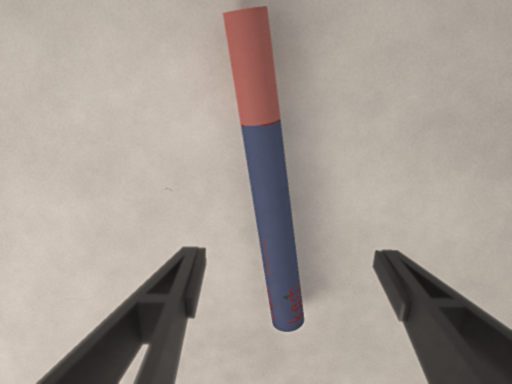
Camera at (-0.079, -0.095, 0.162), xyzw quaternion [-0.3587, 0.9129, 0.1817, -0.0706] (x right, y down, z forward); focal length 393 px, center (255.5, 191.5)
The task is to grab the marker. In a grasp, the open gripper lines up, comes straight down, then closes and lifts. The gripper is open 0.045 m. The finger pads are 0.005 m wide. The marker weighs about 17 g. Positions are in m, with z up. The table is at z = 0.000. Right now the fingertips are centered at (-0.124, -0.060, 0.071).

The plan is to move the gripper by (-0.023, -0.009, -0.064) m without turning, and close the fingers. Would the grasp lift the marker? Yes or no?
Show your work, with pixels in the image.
Open fingertips: (278, 195) and (383, 197)
Their height above the table: 0.008 m
Way in: a finger hits the marker at (272, 208).
Answer: No

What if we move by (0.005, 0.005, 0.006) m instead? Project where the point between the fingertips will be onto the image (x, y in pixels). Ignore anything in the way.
(265, 269)
